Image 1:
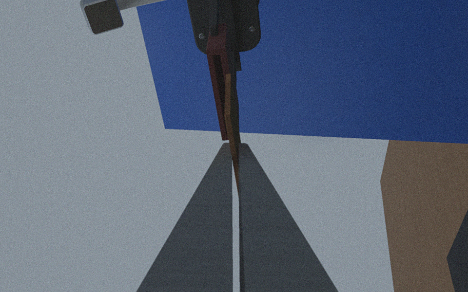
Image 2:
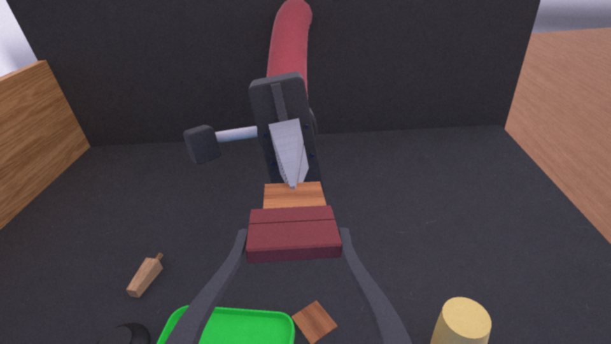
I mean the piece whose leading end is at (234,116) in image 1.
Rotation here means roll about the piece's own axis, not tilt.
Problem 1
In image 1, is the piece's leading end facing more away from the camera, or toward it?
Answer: Away
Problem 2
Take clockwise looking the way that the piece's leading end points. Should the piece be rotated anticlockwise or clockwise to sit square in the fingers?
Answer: Clockwise
